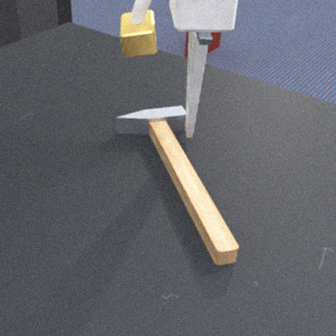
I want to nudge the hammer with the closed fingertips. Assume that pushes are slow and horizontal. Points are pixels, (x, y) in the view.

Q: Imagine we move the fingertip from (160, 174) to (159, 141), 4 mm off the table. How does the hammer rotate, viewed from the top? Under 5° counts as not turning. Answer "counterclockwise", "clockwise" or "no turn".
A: counterclockwise
